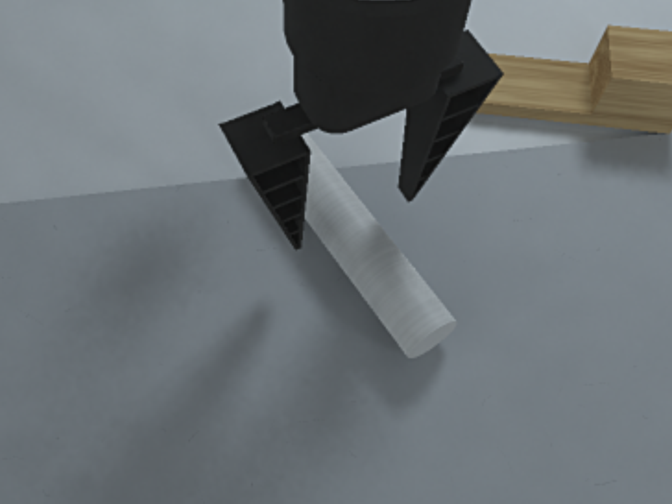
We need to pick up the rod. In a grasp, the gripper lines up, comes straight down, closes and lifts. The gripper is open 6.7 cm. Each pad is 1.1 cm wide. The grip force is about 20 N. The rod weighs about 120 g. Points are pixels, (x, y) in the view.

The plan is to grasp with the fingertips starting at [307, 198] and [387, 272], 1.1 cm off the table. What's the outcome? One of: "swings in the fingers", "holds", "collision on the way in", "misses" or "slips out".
collision on the way in
